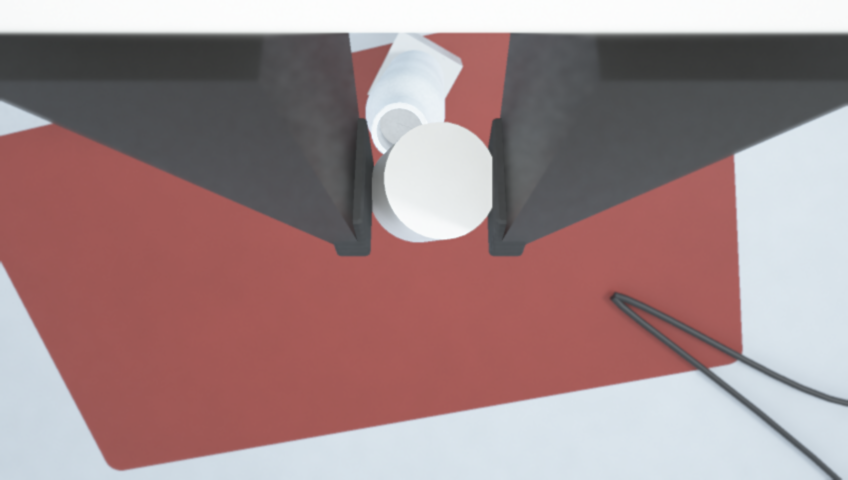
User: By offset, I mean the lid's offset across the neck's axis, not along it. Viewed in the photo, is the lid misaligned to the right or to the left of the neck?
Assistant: Right

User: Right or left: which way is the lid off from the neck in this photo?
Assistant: It's off to the right.

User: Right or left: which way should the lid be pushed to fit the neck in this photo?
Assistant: It should be pushed to the left.

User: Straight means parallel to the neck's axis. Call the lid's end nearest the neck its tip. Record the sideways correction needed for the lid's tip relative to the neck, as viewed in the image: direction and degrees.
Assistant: Right, 15°

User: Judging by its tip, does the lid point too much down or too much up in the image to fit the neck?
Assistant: down

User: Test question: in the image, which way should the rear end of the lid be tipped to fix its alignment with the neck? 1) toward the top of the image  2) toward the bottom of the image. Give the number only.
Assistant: 2

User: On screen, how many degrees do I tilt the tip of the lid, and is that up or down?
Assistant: 23°, up

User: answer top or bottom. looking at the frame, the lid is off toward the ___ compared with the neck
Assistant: bottom
